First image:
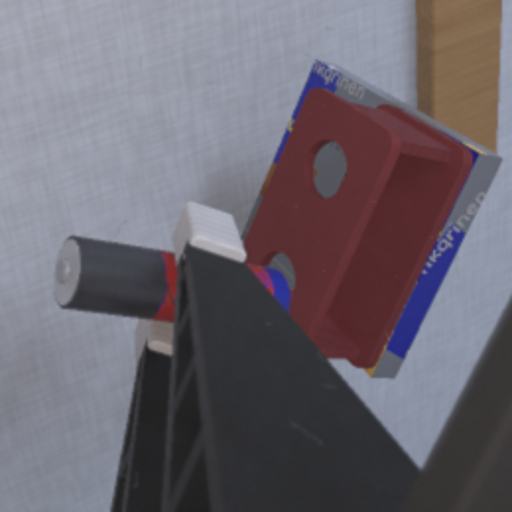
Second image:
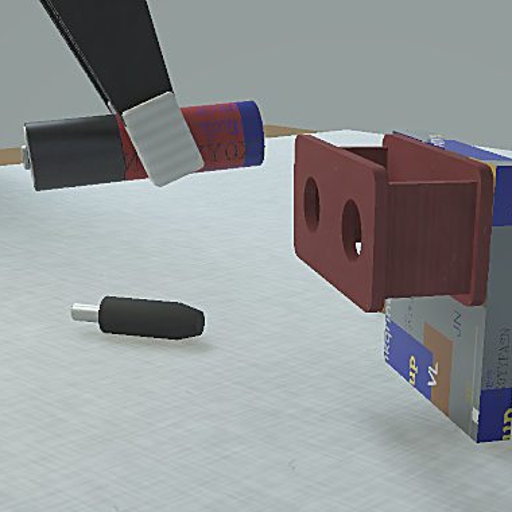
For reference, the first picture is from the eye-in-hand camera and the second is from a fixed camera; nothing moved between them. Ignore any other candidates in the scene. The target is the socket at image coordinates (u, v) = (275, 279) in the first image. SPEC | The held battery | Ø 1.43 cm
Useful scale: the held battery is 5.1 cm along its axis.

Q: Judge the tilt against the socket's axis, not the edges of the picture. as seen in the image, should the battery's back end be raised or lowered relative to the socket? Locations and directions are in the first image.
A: it should be lowered.
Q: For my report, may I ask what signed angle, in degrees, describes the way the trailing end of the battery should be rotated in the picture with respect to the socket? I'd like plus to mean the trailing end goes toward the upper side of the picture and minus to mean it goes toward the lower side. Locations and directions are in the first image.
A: -3°
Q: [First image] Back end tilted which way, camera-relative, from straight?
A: Away from the camera.
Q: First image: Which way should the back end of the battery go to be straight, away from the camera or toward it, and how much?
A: Toward the camera, 4 degrees.
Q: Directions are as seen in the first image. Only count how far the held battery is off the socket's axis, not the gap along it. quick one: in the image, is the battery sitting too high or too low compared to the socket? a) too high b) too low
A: b
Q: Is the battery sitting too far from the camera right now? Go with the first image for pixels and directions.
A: No
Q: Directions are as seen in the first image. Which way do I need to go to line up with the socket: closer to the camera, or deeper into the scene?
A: Deeper into the scene.
